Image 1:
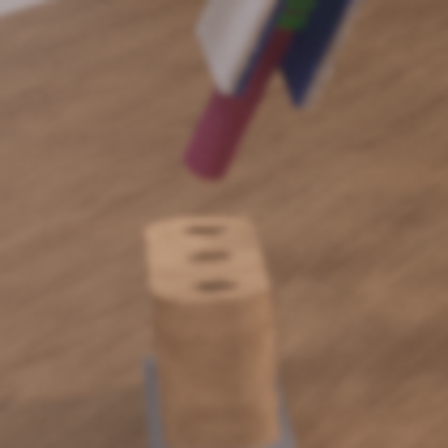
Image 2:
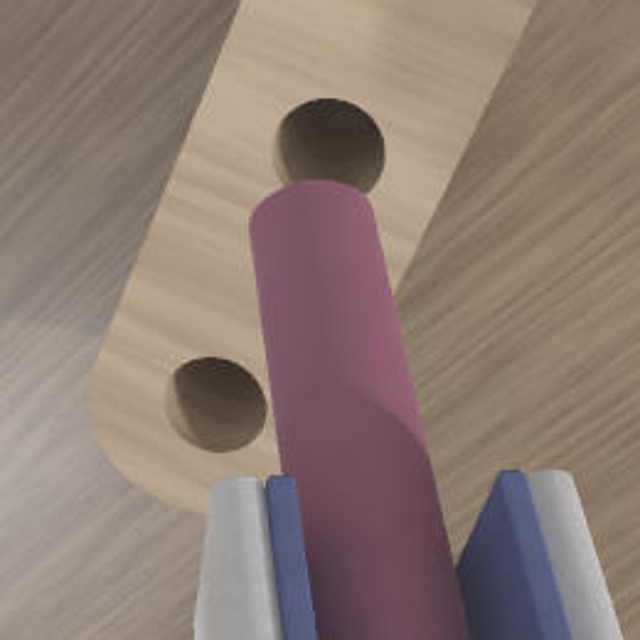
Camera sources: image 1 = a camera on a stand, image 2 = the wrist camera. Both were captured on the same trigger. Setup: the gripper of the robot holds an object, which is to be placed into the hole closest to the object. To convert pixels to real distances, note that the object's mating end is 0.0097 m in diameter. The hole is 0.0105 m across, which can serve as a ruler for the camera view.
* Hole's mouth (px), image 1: [208, 256]
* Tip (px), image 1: [202, 170]
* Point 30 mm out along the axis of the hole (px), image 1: [198, 114]
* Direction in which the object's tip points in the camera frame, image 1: [-0.46, 0.66, 0.59]
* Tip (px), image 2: [308, 208]
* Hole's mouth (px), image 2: [327, 153]
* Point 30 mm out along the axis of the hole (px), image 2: [291, 261]
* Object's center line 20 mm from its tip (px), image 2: [348, 432]
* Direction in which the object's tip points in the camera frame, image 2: [-0.02, -0.73, 0.69]
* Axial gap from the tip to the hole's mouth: 18.3 mm
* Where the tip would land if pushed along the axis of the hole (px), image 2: [328, 150]
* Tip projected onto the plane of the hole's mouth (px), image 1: [208, 256]
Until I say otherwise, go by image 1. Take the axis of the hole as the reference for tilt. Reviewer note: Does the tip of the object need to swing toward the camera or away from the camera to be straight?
The tip needs to swing 25.7° toward the camera.
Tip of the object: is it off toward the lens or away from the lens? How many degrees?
Away from the lens, 25.7°
